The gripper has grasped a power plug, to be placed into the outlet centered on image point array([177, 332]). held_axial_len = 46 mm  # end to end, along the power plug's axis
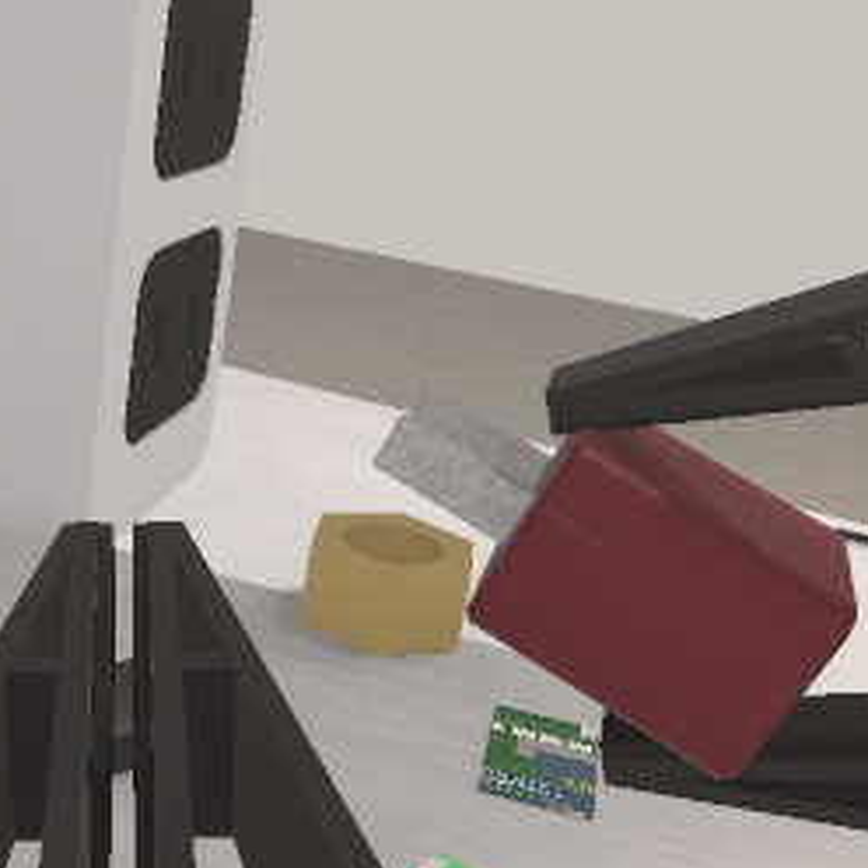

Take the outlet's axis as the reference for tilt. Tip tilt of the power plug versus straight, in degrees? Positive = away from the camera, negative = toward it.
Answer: -5°
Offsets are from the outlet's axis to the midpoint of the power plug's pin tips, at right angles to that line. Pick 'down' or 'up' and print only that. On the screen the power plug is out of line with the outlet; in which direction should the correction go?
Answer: up
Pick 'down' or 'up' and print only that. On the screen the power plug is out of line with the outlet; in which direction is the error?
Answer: down
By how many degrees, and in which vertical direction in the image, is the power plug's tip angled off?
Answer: 19° up
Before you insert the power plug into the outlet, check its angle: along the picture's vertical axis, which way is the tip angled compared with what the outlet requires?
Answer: Up
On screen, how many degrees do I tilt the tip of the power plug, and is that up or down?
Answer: 19°, down
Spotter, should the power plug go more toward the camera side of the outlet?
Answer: No
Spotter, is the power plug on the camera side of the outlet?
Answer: Yes
